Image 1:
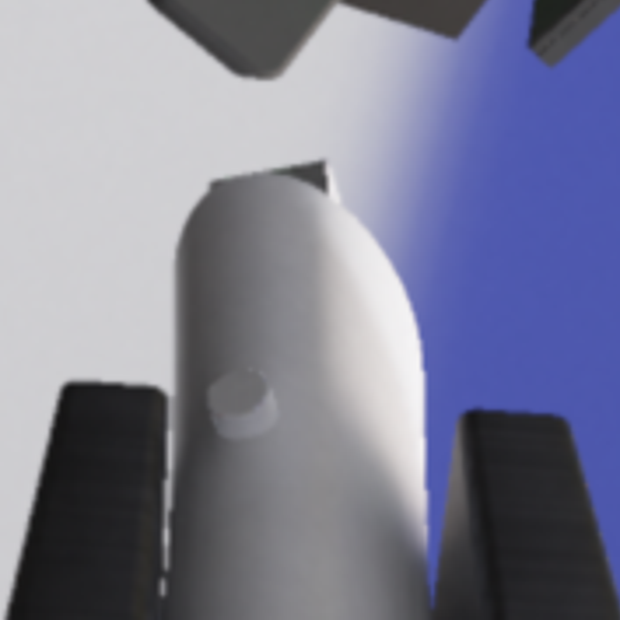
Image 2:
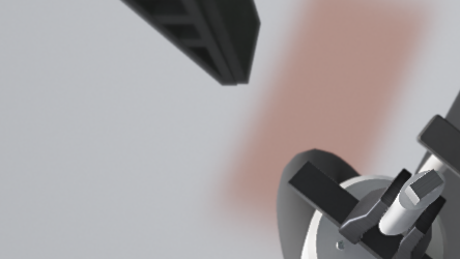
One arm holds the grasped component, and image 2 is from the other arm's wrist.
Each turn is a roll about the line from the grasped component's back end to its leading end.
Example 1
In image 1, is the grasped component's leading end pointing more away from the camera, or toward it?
Away
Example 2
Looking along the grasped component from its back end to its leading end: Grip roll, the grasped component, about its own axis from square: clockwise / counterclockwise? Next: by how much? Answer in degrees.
17 degrees counterclockwise
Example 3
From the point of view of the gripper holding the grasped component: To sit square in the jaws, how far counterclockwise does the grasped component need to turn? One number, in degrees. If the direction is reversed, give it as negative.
-17
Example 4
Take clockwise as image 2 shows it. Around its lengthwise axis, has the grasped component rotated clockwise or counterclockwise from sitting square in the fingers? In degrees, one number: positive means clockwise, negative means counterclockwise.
17
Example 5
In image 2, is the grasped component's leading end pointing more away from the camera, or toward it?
Toward
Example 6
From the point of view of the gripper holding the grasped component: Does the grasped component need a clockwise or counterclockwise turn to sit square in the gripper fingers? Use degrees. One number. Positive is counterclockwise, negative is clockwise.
-17
